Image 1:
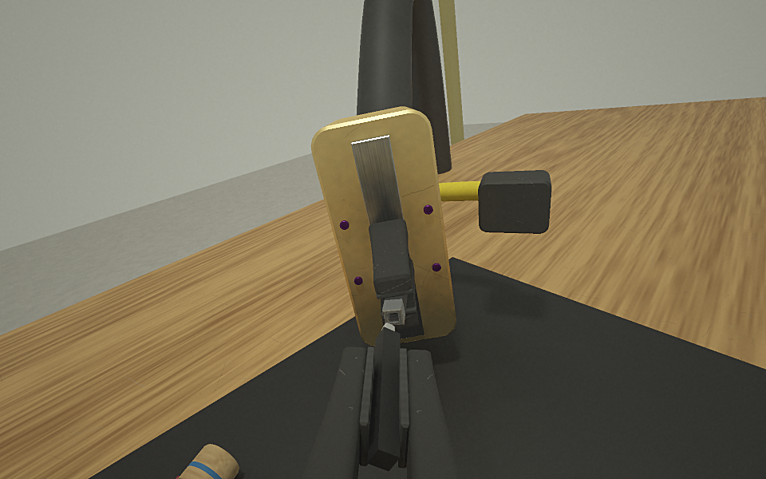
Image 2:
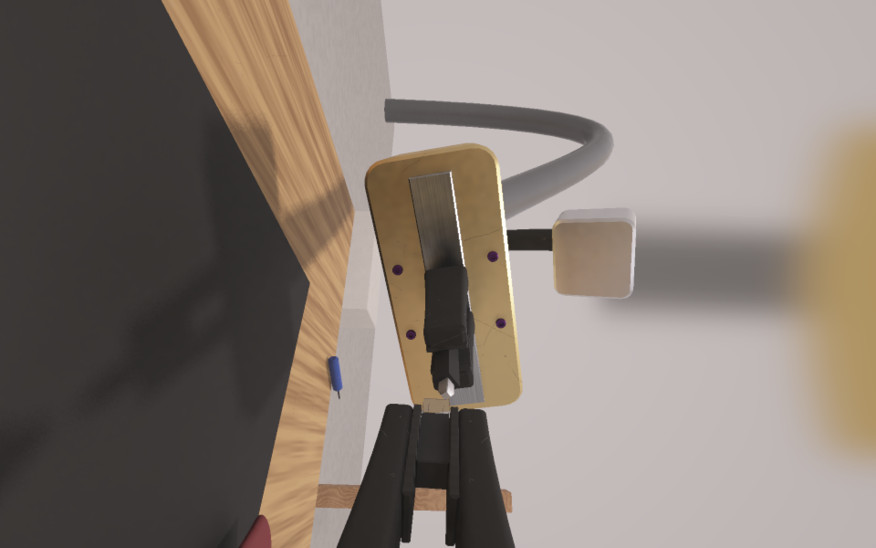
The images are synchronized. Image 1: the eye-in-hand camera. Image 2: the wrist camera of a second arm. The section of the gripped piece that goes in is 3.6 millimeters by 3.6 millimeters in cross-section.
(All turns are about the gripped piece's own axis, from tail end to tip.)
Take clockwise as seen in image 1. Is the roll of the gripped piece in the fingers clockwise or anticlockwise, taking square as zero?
Clockwise
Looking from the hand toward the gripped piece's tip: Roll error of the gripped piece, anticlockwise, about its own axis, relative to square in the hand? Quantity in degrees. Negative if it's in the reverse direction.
-26
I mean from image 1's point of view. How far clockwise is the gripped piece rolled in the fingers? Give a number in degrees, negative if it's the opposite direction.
26
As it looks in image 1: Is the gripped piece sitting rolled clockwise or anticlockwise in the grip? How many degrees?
26 degrees clockwise
